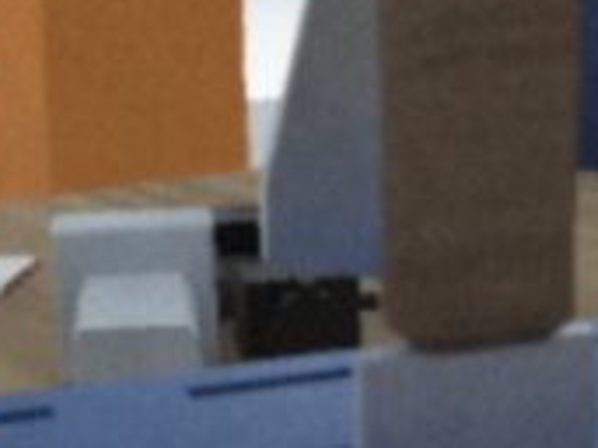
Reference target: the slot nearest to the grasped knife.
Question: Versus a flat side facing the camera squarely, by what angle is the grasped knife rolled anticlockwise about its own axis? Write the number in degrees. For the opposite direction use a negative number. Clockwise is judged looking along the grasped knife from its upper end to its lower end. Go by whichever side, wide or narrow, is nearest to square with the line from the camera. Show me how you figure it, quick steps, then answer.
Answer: Across its lower end, its midline runs from [265, 261] to [391, 281]
Square to the camera, that would run from [260, 254] to [398, 288]
So it's rolled about 27° anticlockwise
So: 27

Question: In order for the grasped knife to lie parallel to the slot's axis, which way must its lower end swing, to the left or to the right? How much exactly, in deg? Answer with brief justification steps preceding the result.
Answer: Lower end at [329, 271]
10 mm back along its center line: [350, 183]
If it were straight, that would be at [327, 181]
The difference has a component of 23.5 px to the right
At about 9.24 px/mm, that's 23.5 / 9.24 = 2.5 mm
Its upper end leans asin(2.5 / 10) = 14° that way, so its lower end points to the left
So: 14° right

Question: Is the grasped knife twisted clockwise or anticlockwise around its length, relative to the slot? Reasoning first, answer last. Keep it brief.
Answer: Across its lower end, its midline runs from [265, 261] to [391, 281]
Matched to the slot, that would run from [263, 260] to [392, 282]
So it's rolled about 3° anticlockwise
So: Anticlockwise

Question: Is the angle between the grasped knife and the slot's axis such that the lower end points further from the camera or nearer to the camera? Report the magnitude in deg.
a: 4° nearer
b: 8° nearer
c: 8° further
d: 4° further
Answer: a

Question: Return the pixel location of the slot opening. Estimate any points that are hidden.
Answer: [284, 381]

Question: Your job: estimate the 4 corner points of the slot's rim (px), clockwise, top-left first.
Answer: [183, 388], [371, 364], [384, 373], [192, 398]

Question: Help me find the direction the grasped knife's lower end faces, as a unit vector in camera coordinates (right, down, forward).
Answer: [-0.22, 0.96, 0.15]

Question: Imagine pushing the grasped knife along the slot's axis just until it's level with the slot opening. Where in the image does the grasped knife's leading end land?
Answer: [331, 375]

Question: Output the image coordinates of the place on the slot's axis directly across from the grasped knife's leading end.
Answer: [281, 276]

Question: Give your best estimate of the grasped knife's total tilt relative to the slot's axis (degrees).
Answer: 15
